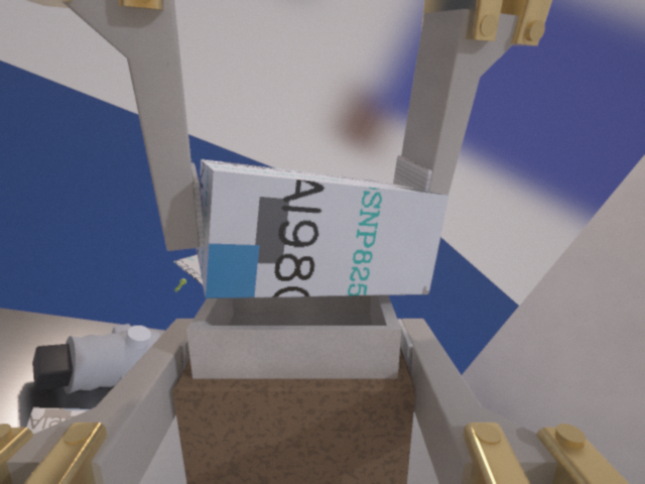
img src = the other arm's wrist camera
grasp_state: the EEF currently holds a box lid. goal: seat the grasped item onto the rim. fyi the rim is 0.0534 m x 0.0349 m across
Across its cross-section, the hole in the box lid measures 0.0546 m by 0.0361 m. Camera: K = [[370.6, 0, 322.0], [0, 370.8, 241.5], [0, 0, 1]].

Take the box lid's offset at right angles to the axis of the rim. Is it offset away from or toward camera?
Away
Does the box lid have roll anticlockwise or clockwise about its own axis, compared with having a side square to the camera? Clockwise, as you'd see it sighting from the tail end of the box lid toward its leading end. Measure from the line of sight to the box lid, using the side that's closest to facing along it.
anticlockwise
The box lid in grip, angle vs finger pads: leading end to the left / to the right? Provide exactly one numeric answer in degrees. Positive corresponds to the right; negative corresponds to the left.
-9
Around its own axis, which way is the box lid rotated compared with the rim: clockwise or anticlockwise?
anticlockwise
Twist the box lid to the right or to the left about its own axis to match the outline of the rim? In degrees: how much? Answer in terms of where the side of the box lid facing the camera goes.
left, 21 degrees
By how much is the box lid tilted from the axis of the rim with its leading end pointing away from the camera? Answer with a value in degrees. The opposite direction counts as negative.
-5
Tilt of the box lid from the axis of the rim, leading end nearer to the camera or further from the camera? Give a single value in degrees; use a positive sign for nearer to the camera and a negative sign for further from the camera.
5
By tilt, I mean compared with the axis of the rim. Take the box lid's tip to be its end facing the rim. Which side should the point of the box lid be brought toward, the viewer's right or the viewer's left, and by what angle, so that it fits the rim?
The viewer's right, 8°
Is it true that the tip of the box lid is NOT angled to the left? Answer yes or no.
no
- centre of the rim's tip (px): (298,297)
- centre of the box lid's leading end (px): (304,270)
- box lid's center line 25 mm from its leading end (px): (315,184)
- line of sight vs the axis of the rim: 63 degrees
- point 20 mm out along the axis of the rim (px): (296,232)
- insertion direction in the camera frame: [0.00, 0.95, 0.31]
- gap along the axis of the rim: 8 mm
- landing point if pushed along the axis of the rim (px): (305,294)
